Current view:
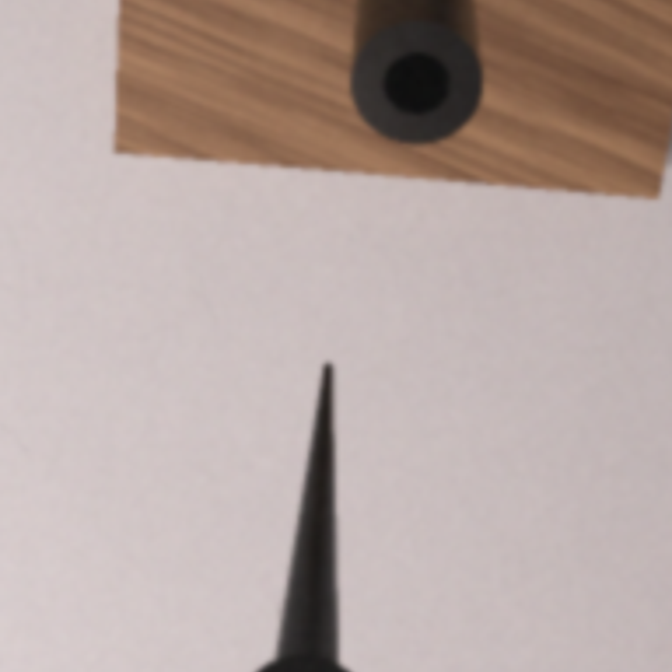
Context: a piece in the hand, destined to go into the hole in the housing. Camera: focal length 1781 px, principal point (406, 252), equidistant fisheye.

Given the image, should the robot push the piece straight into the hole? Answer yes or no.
No. Move the piece 8.1 mm to the right and 33.5 mm nearer to the camera. Then guide it straight in.
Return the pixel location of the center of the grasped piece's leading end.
(328, 367)
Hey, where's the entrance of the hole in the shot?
(416, 83)
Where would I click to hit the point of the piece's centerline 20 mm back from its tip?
(320, 470)
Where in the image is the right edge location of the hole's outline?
(450, 85)
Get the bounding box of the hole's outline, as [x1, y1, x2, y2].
[383, 52, 450, 114]
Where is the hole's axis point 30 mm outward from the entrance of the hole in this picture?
(418, 214)
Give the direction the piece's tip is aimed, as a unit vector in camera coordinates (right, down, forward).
[0.00, -0.46, 0.89]
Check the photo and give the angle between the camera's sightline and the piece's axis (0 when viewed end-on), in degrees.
31
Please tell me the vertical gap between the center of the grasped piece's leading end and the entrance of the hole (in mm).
0.2
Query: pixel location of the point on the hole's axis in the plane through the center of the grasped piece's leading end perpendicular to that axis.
(416, 84)
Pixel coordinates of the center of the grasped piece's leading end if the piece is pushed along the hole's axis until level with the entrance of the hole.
(328, 366)
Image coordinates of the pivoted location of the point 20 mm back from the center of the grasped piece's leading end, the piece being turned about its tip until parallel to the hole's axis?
(320, 470)
